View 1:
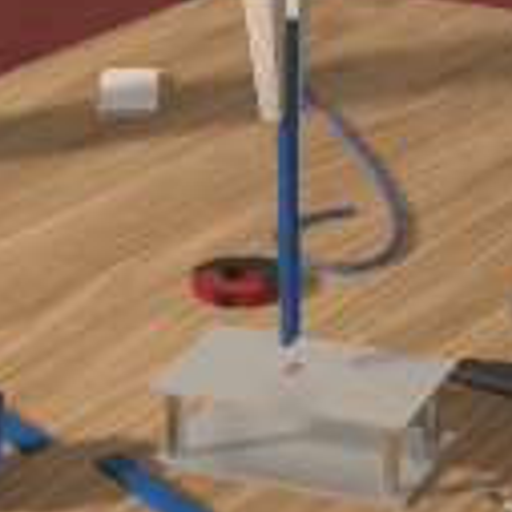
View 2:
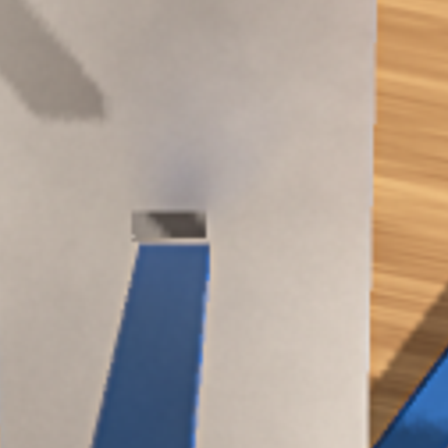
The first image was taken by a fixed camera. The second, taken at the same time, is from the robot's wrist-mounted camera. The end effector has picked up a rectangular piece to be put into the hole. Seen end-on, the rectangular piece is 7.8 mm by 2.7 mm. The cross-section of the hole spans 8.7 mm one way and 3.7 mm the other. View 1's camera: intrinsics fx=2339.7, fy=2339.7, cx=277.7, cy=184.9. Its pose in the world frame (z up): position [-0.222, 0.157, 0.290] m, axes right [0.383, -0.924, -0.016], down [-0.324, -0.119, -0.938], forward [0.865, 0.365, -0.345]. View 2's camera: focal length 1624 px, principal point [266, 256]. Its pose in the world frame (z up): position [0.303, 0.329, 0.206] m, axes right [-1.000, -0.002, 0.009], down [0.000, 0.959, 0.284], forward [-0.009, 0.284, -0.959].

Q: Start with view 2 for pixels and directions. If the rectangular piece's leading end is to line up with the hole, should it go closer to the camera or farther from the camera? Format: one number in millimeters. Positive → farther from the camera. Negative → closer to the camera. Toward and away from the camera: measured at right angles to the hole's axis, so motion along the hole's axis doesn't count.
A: -0.4
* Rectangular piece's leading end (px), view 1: [290, 341]
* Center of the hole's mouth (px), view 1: [294, 369]
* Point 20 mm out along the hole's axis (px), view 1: [293, 301]
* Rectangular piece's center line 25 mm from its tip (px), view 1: [289, 255]
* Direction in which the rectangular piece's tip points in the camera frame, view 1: [0.02, 0.94, 0.34]
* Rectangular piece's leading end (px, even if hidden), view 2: [175, 253]
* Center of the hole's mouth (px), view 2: [168, 227]
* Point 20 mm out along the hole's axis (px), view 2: [159, 278]
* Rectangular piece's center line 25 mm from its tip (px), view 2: [163, 326]
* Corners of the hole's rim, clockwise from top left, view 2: [130, 212], [206, 212], [206, 242], [131, 242]
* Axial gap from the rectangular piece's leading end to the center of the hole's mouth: 8.7 mm
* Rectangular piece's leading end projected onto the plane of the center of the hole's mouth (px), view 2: [178, 232]
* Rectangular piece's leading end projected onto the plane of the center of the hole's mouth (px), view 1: [291, 370]

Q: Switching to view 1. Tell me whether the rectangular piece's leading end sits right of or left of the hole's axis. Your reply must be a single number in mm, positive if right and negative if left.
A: -1.0

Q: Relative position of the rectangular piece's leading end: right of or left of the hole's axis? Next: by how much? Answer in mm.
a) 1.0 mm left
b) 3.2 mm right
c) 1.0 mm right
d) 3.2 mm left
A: a

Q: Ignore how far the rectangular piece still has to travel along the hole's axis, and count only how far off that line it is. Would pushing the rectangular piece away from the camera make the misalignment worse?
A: No
